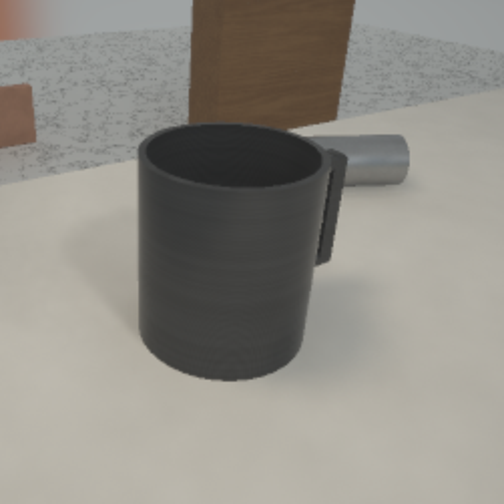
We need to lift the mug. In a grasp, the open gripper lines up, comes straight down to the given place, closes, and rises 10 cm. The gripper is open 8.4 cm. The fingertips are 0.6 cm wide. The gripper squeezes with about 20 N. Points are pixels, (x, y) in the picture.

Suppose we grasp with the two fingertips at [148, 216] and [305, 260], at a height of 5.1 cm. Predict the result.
A finger hits the mug on the way in.
